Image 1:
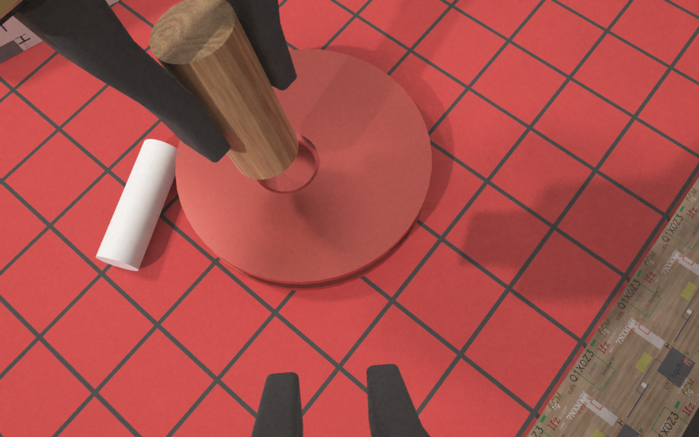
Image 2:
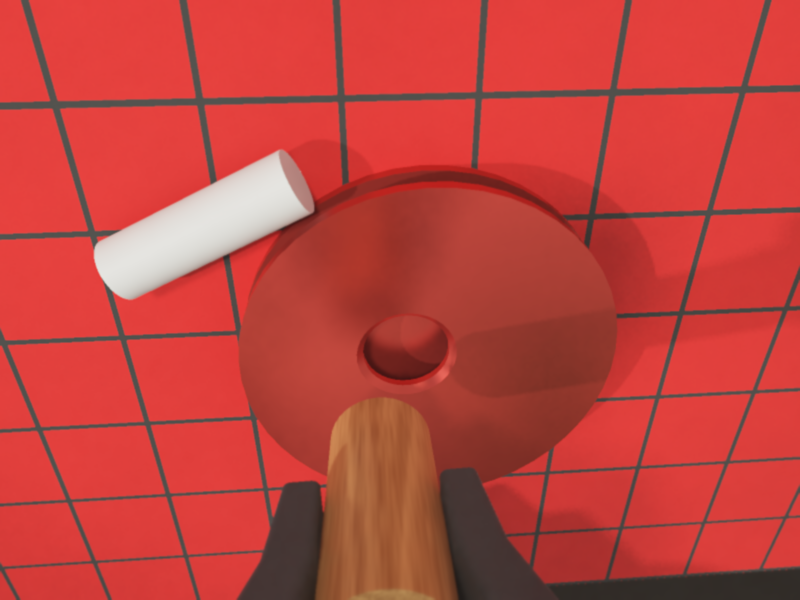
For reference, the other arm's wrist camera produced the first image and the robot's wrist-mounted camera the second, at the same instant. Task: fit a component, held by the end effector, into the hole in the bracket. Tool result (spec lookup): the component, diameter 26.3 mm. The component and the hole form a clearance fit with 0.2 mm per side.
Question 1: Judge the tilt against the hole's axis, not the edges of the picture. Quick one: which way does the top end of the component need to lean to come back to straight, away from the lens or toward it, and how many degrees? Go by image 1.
Toward the lens, 10°
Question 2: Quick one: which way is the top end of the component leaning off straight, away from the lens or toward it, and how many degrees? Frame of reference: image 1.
Away from the lens, 10°
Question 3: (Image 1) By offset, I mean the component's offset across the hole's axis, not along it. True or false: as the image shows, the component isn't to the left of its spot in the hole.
False
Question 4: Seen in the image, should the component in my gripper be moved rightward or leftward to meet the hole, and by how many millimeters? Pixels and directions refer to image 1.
Rightward, 6.1 mm
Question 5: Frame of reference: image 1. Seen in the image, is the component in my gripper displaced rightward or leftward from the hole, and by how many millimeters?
Leftward, 6.1 mm
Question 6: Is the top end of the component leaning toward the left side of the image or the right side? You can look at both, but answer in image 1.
Left side
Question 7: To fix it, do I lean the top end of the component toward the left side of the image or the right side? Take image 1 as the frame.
Right side
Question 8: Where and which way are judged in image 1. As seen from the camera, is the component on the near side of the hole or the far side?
near
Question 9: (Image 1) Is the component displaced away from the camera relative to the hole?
No
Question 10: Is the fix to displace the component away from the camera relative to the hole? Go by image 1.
Yes
